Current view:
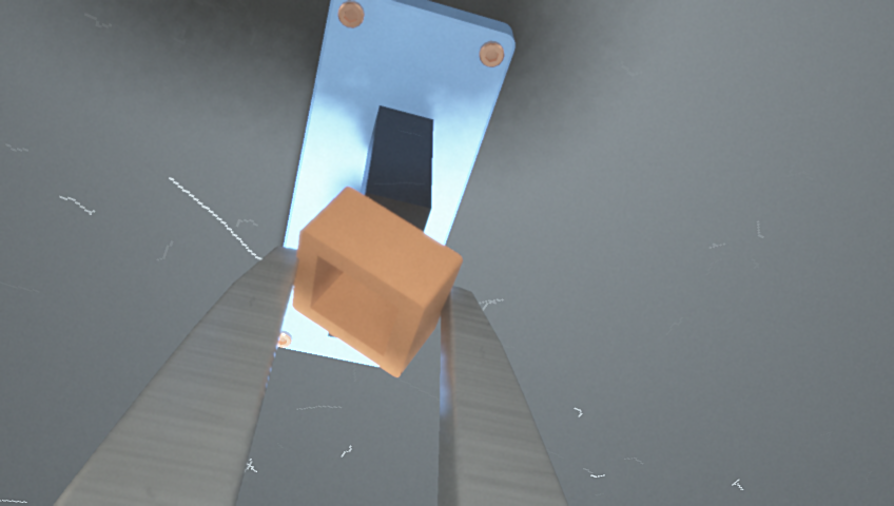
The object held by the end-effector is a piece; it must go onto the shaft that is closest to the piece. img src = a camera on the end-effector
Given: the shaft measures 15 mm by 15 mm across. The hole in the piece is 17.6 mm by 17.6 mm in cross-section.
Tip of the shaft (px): [390, 228]
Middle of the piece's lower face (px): [392, 261]
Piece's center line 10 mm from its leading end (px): [364, 293]
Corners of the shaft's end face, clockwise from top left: [364, 192], [432, 208], [414, 261], [350, 246]
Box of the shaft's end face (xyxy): [350, 192, 432, 261]
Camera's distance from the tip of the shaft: 15.9 cm
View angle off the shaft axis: 35°
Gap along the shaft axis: 19 mm
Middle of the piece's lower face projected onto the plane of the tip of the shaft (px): [397, 209]
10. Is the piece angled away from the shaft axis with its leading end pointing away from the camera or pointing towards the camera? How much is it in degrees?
12° towards
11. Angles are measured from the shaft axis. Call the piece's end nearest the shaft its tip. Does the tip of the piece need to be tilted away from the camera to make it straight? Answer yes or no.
yes
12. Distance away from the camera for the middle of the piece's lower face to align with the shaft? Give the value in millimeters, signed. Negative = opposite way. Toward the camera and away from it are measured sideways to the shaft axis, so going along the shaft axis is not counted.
5
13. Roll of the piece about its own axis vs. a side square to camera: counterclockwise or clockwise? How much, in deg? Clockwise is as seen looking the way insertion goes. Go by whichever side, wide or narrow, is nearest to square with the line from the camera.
15° counterclockwise
